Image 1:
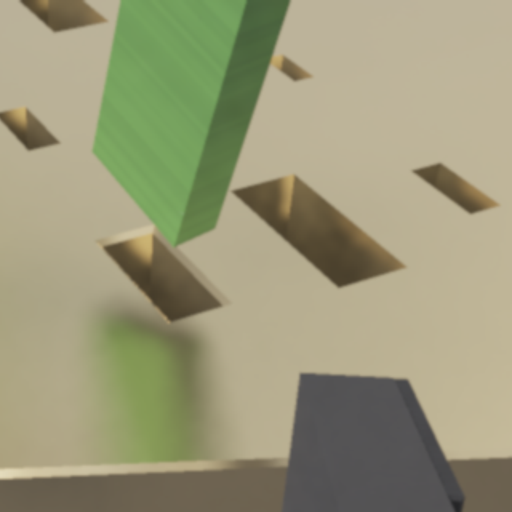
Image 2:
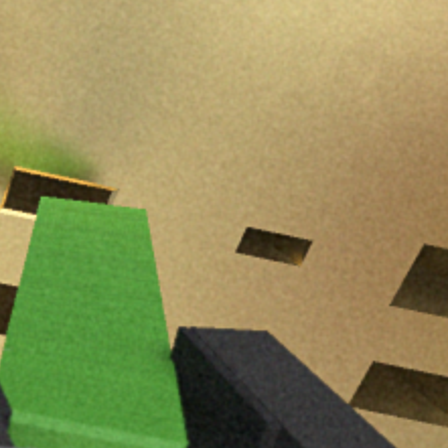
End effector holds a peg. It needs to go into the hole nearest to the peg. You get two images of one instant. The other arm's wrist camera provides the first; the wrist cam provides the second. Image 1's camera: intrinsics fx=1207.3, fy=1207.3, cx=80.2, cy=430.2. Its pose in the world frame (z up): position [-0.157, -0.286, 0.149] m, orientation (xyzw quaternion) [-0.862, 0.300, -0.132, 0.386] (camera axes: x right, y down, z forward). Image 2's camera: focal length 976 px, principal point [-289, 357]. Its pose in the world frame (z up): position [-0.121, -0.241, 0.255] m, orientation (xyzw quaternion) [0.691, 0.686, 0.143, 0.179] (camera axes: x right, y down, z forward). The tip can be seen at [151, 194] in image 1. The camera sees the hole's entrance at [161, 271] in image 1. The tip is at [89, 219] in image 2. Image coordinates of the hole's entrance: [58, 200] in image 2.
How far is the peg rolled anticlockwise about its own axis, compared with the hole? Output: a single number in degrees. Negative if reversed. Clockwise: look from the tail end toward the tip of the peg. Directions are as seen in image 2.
+9.3
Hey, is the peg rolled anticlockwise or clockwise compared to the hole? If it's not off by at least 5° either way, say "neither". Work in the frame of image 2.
anticlockwise
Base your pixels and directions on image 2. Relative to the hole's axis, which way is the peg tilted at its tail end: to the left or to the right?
left
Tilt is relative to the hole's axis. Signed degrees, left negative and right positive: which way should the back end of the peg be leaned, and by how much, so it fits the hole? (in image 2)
+17.5°
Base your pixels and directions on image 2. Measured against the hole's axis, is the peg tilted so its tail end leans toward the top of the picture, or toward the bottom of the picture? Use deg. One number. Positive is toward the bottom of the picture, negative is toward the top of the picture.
-3.7
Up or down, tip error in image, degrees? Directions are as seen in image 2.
Down 3.7°
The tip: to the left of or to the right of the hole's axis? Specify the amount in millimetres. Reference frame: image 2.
right, 3.4 mm
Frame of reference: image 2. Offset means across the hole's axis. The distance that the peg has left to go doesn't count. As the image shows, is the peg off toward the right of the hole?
Yes
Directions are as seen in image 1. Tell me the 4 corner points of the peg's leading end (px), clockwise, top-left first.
[100, 158], [130, 146], [204, 231], [173, 245]
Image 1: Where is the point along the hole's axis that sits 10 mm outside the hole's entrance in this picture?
[164, 212]
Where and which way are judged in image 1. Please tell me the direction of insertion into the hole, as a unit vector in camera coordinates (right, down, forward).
[0.00, 0.75, 0.67]
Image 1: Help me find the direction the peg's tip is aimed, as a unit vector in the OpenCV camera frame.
[-0.13, 0.52, 0.84]
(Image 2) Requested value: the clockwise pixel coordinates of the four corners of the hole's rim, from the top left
[16, 170], [114, 191], [98, 229], [3, 209]
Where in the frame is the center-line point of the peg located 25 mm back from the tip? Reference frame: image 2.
[87, 251]
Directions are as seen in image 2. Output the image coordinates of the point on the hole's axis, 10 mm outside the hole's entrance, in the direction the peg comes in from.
[71, 215]
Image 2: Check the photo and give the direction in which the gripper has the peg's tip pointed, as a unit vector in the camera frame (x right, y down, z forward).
[0.35, -0.36, 0.87]
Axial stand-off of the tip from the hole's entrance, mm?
11.1 mm
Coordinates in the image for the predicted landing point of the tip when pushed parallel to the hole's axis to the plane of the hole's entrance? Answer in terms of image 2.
[73, 202]
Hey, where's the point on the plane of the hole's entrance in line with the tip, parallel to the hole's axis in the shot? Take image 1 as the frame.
[148, 259]
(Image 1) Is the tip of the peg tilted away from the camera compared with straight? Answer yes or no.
yes
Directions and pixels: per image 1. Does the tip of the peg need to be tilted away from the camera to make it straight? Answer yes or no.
no
